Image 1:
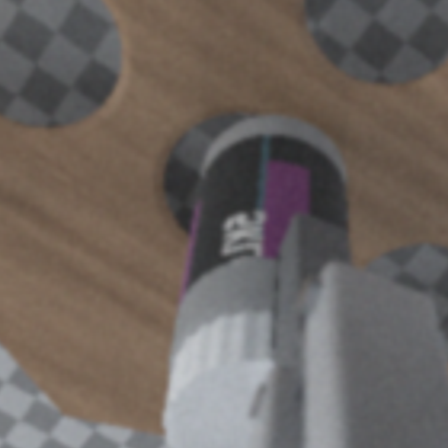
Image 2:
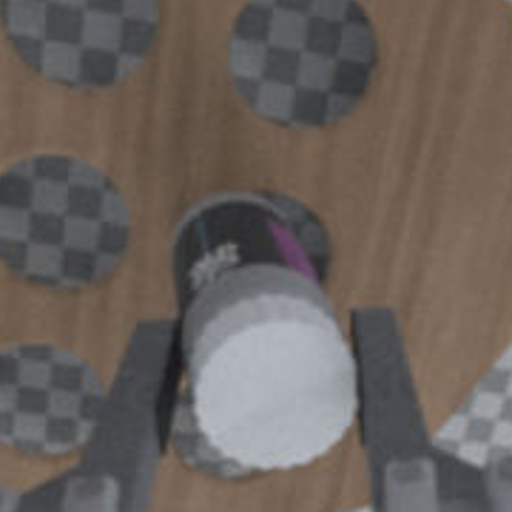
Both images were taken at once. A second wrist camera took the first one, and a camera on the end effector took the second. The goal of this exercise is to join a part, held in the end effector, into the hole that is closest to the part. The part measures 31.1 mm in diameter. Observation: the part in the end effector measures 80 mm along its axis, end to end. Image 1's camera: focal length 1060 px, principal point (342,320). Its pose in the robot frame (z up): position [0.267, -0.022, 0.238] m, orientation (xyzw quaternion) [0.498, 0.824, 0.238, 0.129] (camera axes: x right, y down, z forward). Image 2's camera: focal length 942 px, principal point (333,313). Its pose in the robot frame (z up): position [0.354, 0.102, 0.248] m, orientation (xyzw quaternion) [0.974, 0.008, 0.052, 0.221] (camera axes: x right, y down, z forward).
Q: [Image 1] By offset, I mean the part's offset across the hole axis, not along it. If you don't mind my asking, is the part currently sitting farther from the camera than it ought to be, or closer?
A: closer

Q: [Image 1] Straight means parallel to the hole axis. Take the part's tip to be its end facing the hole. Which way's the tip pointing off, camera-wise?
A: Toward the camera.

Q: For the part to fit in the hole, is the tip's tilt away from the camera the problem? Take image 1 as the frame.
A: No

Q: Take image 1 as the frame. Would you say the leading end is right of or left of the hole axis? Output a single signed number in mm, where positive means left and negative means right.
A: -6.8

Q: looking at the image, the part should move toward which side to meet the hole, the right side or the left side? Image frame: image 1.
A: the left side
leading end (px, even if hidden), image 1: (275,176)
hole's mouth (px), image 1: (242,189)
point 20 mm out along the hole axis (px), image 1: (236,230)
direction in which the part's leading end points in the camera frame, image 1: [-0.02, -0.61, 0.79]
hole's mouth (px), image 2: (263,258)
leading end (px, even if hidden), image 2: (232,248)
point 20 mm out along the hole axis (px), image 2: (266,289)
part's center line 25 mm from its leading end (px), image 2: (243,284)
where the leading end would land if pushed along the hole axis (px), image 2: (232,242)
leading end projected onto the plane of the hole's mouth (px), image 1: (275,168)

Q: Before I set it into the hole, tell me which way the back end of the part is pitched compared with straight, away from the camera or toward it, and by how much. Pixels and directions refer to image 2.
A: Toward the camera by 2°

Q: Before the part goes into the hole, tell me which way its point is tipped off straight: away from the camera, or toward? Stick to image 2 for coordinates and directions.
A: Away
